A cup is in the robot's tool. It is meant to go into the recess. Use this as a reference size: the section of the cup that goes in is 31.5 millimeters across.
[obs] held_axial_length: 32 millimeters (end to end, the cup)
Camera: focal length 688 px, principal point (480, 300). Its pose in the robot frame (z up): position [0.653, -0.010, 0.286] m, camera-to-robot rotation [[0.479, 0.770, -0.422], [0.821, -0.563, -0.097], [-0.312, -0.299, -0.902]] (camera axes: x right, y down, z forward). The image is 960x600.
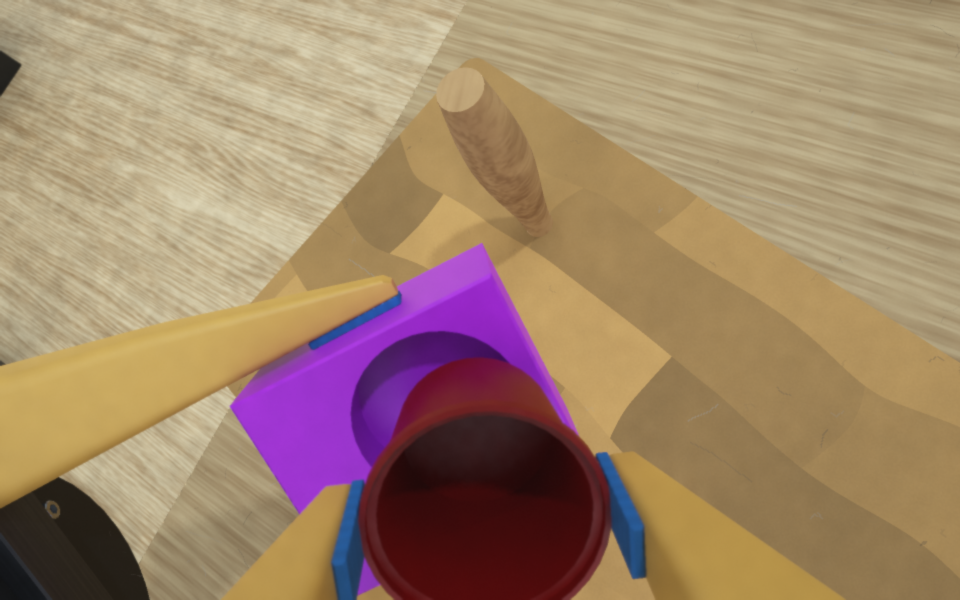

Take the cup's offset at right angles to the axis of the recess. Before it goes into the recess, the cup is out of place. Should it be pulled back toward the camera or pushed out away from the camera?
Pulled back
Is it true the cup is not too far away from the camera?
No
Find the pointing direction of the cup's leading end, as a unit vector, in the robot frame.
[-0.62, 0.00, -0.78]
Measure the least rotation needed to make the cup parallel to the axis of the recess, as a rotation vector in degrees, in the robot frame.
[0, -1, 0]
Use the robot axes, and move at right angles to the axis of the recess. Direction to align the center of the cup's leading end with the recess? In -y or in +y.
-y
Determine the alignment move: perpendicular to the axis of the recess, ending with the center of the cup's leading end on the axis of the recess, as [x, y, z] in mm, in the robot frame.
[-4.1, -5.4, 3.1]
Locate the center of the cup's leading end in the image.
(476, 432)
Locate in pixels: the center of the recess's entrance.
(439, 416)
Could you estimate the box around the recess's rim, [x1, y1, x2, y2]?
[351, 331, 527, 496]
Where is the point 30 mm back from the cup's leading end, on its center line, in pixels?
(485, 514)
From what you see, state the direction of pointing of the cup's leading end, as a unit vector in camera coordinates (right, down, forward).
[-0.05, -0.24, 0.97]
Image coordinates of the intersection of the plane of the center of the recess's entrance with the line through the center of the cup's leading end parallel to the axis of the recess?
(475, 420)
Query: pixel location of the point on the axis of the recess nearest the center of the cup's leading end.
(439, 427)
